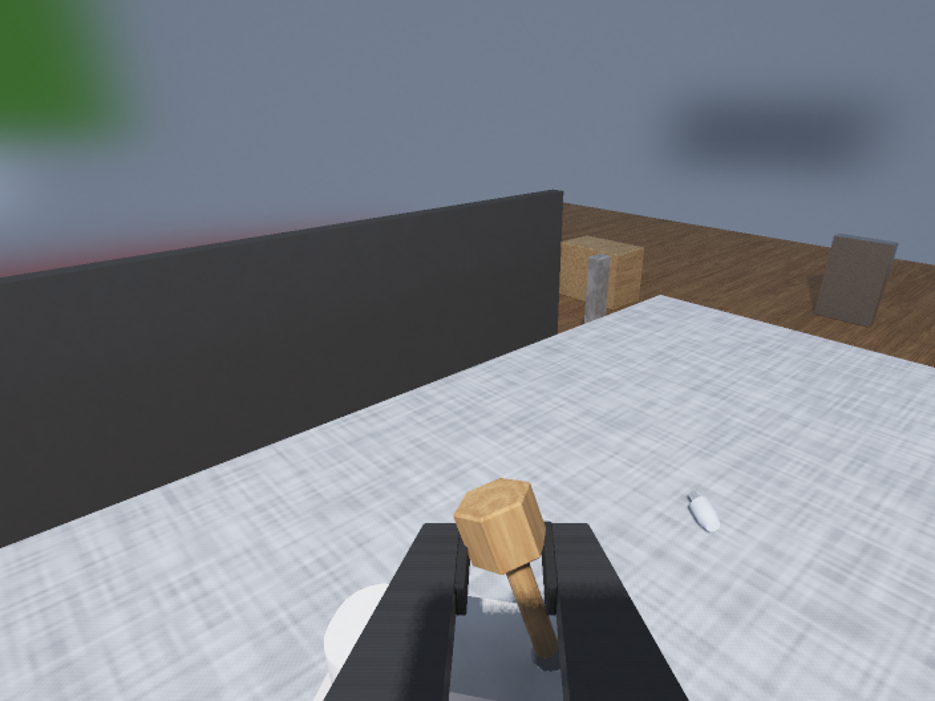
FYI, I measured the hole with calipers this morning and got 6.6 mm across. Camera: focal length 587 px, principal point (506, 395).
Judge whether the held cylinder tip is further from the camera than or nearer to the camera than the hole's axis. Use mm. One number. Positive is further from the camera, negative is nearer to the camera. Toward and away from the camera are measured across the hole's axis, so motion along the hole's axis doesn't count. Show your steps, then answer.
Lower end at (547, 649), hole at (549, 654)
Gap along the axis ≈ 2.2 mm
Pushed straight in, it lands at (547, 657)
Its miss has a component of 2.9 px nearer to the camera
Scale that way ≈ 4.39 px/mm
Offset = 2.9 / 4.39 = 0.7 mm
Answer: -0.7
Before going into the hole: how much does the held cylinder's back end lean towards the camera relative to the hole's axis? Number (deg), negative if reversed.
-8
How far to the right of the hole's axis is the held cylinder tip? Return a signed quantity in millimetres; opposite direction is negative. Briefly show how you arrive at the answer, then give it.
Lower end at (547, 649), hole at (549, 654)
Gap along the axis ≈ 2.2 mm
Pushed straight in, it lands at (547, 657)
Its miss has a component of 2.4 px to the left
Scale that way ≈ 5.16 px/mm
Offset = 2.4 / 5.16 = 0.5 mm
Answer: -0.5
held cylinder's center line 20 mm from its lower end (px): (516, 564)
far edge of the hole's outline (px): (550, 640)
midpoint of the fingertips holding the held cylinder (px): (506, 534)
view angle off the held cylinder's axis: 50°
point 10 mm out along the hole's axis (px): (551, 618)
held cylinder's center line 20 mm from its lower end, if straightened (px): (551, 572)
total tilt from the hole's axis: 21°
